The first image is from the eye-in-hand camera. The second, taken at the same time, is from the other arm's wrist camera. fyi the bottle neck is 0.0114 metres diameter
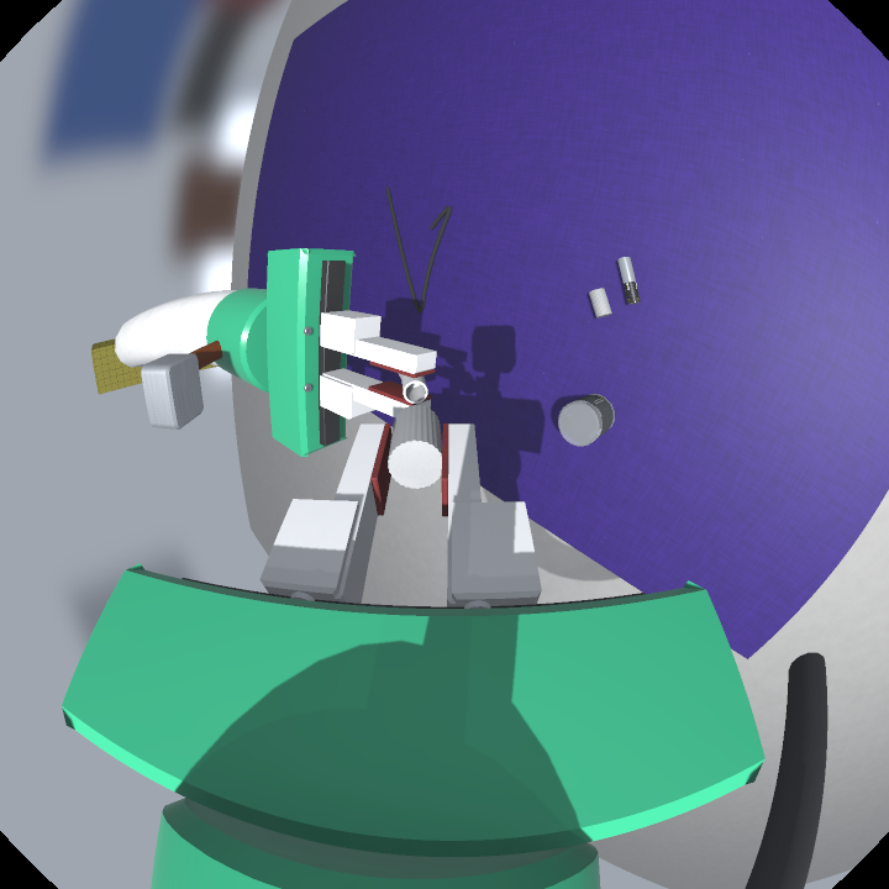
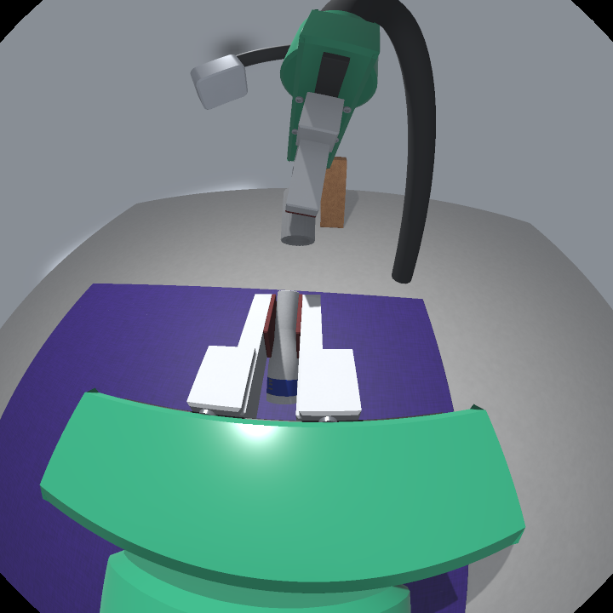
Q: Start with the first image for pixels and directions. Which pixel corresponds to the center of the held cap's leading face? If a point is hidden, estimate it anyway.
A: (416, 426)
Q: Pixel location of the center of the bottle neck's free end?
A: (415, 392)
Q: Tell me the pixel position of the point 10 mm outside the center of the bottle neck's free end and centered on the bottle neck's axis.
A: (417, 401)
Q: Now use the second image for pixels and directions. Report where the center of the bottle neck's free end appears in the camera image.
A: (288, 292)
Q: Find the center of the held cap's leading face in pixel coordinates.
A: (297, 240)
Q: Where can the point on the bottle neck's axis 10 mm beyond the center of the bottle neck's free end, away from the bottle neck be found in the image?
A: (290, 273)
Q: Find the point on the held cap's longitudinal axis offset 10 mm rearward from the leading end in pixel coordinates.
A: (298, 223)
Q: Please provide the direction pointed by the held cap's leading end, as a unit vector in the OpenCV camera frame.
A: [-0.03, 1.00, -0.06]
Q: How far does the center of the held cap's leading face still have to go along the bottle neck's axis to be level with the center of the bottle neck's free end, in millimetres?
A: 28.2 mm
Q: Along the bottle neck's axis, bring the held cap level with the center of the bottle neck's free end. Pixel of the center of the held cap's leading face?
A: (294, 292)
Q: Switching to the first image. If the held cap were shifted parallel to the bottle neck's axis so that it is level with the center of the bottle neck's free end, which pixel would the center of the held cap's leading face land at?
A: (412, 398)
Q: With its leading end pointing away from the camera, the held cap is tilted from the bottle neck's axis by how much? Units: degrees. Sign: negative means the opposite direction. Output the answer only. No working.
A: 3
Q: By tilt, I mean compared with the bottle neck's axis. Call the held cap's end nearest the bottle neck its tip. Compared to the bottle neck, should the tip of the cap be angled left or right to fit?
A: Left.
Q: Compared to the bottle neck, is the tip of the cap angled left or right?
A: Right.
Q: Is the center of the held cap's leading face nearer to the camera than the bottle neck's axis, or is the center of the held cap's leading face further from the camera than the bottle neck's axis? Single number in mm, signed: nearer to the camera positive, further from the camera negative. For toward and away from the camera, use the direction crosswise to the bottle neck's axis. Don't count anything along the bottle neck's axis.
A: -2.4
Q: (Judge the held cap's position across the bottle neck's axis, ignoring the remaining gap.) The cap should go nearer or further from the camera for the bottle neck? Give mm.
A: Nearer, 2.4 mm.
